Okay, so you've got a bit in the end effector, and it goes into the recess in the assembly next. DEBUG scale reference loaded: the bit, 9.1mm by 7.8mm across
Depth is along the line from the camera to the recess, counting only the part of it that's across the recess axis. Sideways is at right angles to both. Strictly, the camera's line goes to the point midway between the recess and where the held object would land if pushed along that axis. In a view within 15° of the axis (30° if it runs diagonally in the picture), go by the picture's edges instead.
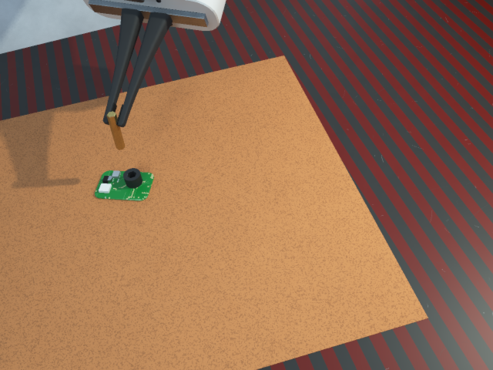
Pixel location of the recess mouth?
[131, 174]

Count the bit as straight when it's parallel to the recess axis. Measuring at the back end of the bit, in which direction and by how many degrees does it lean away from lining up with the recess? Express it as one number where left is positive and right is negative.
-2.3°

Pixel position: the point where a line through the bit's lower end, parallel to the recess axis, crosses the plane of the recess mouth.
[128, 169]

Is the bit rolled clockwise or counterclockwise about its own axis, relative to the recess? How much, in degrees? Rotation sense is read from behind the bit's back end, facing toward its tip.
Can't tell exactly from this view: probably between 34.0 deg clockwise and 4.0 deg counterclockwise. A closer look or another angle would help.

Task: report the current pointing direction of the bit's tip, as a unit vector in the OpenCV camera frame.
[0.03, 0.65, 0.76]

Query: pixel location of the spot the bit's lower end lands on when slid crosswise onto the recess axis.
[124, 152]

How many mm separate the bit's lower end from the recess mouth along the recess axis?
32.3 mm

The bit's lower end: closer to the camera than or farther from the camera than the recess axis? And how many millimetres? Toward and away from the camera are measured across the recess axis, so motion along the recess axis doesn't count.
8.4 mm farther

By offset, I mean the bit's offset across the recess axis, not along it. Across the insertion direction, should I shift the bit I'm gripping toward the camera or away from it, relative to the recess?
I should shift it toward the camera.

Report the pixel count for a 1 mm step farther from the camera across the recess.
0.7

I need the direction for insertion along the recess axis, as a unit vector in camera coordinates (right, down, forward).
[0.07, 0.66, 0.75]

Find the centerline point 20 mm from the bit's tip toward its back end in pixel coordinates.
[116, 132]

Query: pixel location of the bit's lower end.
[120, 147]
